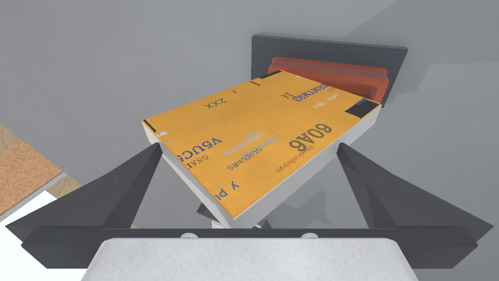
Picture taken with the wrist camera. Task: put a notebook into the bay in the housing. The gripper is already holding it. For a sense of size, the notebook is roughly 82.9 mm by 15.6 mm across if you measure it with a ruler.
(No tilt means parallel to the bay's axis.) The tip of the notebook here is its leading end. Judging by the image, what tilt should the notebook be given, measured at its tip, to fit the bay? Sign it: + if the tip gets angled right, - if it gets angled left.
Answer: -30°

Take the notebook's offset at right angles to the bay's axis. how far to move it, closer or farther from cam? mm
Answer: farther, 7.0 mm

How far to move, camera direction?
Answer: 7.0 mm away from the camera.

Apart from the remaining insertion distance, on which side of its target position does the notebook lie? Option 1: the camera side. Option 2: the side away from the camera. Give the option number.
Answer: 1
